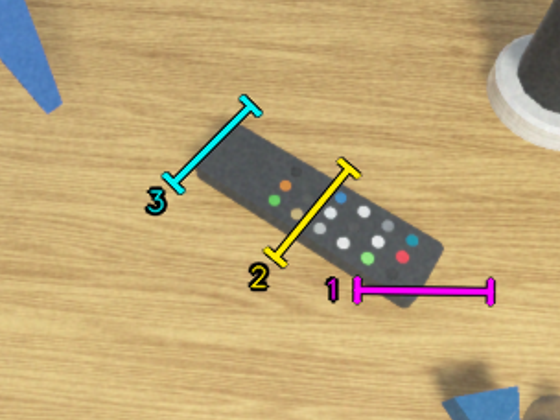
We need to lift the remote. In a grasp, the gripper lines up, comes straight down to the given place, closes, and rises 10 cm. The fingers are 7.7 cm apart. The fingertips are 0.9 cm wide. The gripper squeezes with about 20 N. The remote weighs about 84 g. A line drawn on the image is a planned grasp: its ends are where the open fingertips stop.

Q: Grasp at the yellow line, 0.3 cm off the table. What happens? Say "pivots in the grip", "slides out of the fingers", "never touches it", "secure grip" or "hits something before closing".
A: secure grip
